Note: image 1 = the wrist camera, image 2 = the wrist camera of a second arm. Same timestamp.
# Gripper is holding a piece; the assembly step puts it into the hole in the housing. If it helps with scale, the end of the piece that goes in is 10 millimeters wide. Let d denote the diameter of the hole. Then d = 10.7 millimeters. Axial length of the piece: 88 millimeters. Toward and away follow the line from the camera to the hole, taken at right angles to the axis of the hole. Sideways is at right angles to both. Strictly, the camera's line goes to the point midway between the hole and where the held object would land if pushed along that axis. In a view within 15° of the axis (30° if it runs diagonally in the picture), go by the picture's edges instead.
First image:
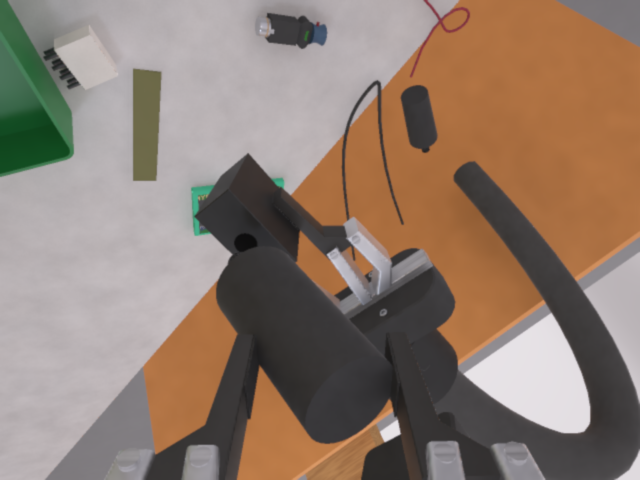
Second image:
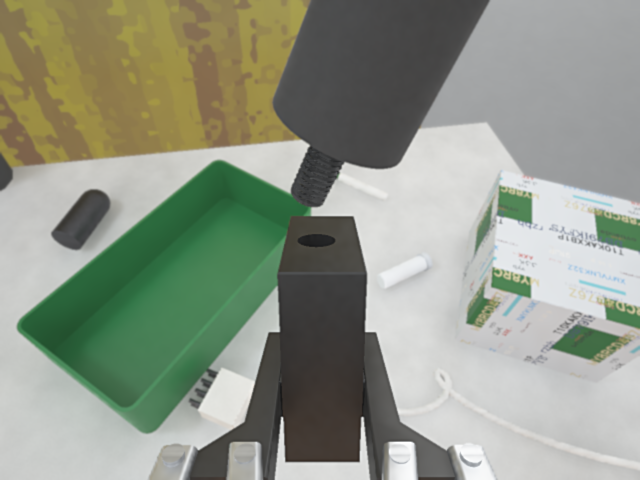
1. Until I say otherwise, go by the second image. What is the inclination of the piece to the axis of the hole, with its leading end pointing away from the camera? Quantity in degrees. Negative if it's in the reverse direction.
20
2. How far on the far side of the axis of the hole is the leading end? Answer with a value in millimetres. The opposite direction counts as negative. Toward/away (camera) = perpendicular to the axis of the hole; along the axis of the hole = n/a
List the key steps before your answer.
The second image: leading end at (306,196), hole at (316,240)
The first image: leading end at (238,261), hole at (245,243)
Let g be the gap along the axis, d the offset away from the second image's camera, and s the offset to the right in the second image
s ≈ -2.5 mm
In the second image it looks 11.7 mm out along the axis: 0.94 g + 0.35 d = 11.7
In the first image it looks -0.6 mm across the axis (right is positive): -0.87 d + 0.49 s = -0.6
Solving: g = 12.7 mm, d = -0.7 mm
Answer: -0.7
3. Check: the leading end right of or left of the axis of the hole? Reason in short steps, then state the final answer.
Leading end at (306,196), hole at (316,240)
Gap along the axis ≈ 12.7 mm
Pushed straight in, it lands at (307,241)
Its miss has a component of 9.0 px left
Scale that way ≈ 3.6 px/mm
Offset = 9.0 / 3.6 = 2.5 mm
Answer: Left
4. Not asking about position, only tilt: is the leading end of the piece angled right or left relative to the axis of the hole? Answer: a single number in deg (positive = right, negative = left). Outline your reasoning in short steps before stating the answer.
Leading end at (306,196)
30 mm back along its center line: (355,93)
If it were straight, that would be at (305,75)
The difference has a component of 48.2 px right
At about 4.3 px/mm, that's 48.2 / 4.3 = 11.2 mm
Its back end leans asin(11.2 / 30) = 22° that way, so its leading end points left
Answer: -22
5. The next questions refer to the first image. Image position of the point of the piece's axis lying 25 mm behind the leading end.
(261,289)
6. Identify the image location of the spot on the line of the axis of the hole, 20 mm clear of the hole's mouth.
(238,265)
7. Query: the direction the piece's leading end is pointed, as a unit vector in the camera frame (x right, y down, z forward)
[-0.50, -0.40, 0.77]
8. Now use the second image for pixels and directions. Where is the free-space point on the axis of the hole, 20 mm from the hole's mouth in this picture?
(316,168)
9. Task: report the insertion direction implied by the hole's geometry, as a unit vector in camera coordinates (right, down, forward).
[0.00, 0.93, 0.36]
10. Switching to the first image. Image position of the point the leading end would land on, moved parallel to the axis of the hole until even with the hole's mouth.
(242,248)
